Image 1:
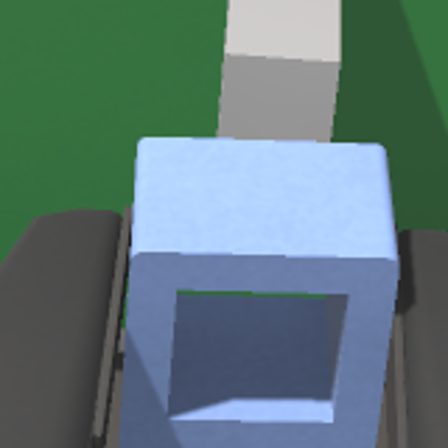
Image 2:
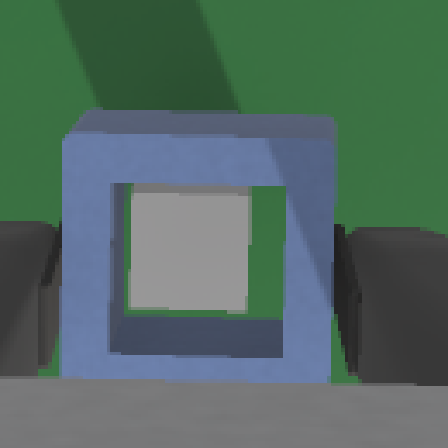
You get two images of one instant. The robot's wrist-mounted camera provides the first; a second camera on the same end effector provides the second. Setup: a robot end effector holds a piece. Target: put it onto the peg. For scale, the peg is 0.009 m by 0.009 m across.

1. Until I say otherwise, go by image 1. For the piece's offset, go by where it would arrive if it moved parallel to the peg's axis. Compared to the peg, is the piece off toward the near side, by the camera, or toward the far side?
Toward the far side, 3.4 mm.
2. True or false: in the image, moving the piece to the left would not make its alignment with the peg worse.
False
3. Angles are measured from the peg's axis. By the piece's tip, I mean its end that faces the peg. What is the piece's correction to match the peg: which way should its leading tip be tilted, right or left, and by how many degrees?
Right, 3 degrees
